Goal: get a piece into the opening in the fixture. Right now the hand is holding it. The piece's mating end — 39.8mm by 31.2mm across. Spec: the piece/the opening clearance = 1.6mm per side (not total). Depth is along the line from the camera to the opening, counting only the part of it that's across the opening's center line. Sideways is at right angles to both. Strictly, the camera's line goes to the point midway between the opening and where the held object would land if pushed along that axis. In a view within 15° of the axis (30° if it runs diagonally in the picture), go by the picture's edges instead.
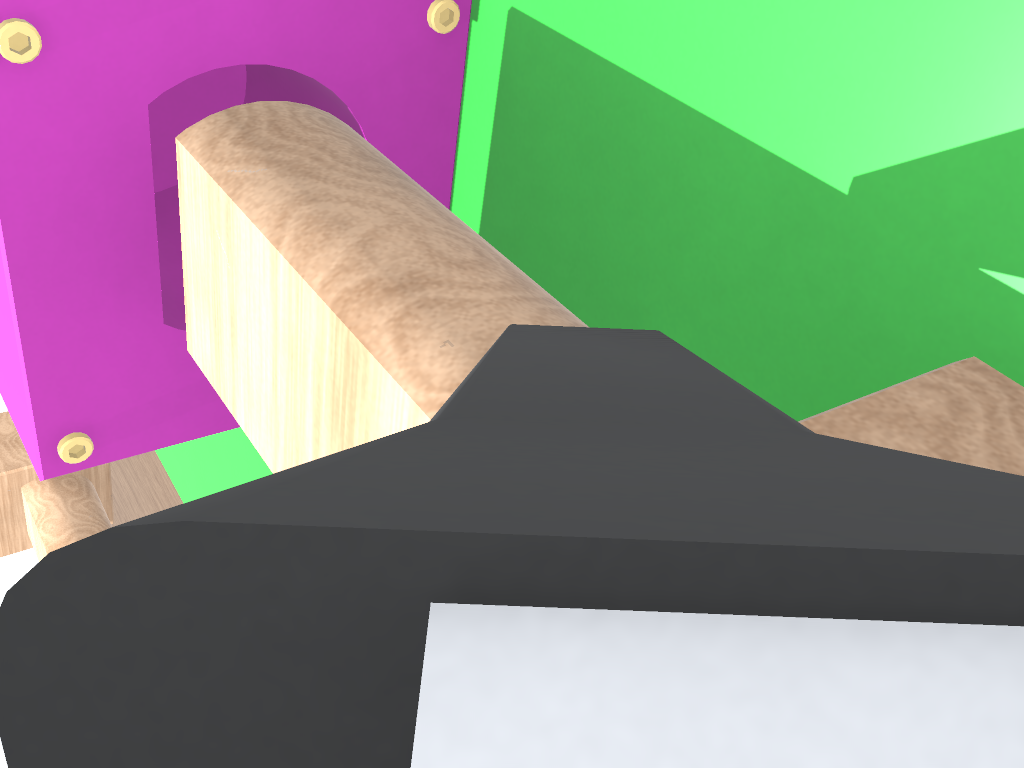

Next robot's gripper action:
It's lined up and straight, so push it straight in.

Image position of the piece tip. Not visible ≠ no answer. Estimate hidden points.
[258, 234]

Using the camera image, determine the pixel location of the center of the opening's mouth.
[243, 208]

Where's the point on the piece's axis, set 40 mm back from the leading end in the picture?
[397, 388]

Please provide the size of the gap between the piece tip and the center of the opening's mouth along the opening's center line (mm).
8 mm

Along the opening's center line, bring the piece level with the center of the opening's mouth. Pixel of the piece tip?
[235, 208]

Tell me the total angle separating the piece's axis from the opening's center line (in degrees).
0 degrees
